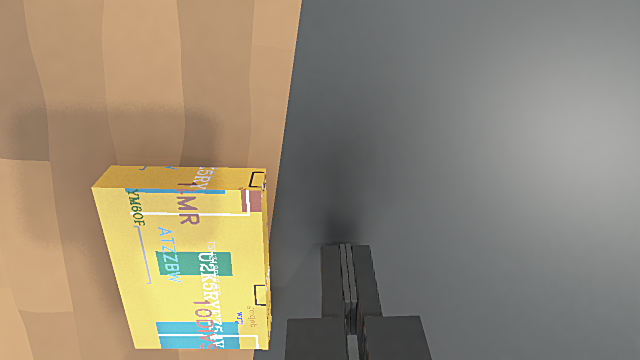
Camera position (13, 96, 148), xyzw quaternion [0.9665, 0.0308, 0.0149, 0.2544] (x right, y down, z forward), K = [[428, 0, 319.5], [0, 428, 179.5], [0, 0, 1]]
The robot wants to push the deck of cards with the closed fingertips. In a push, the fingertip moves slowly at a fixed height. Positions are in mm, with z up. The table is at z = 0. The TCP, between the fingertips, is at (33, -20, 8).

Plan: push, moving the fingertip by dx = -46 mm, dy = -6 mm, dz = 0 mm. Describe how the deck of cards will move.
It slides along with almost no turn.

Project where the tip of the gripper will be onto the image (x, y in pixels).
(235, 265)

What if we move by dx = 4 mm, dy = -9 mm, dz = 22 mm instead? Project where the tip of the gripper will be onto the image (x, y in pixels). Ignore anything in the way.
(356, 315)
